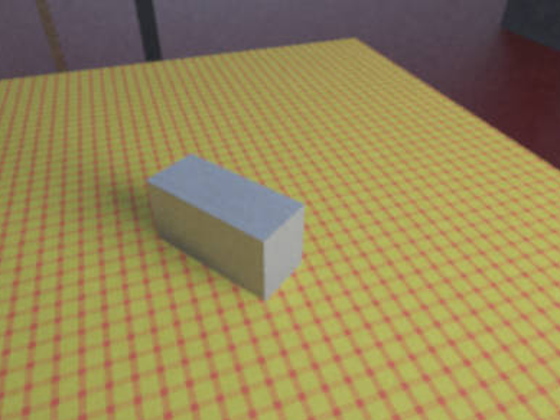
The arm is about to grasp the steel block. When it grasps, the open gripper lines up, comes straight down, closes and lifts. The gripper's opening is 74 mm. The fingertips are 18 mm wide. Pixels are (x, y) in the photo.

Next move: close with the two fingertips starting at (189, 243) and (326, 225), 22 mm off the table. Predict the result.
It swings in the fingers, since they grip too far from its center of mass.
